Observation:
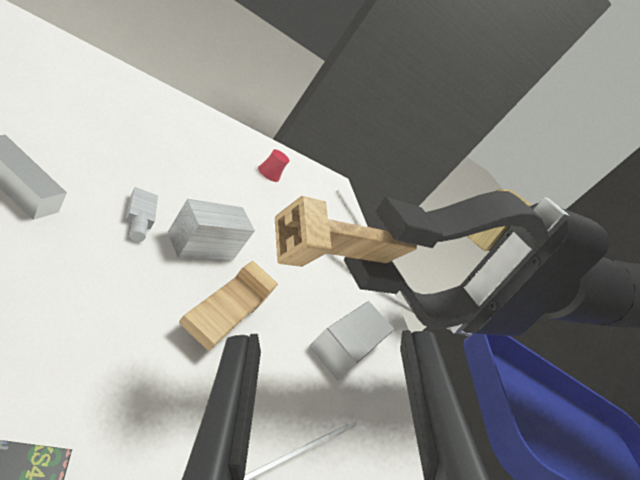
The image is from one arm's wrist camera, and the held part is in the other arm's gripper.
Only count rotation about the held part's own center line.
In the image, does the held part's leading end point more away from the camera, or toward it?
Toward
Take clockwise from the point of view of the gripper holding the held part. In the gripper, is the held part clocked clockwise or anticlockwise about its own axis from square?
Anticlockwise
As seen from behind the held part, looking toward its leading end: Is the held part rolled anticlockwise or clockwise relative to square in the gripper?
Anticlockwise
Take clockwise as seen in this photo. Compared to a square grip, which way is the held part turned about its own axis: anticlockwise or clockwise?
Clockwise
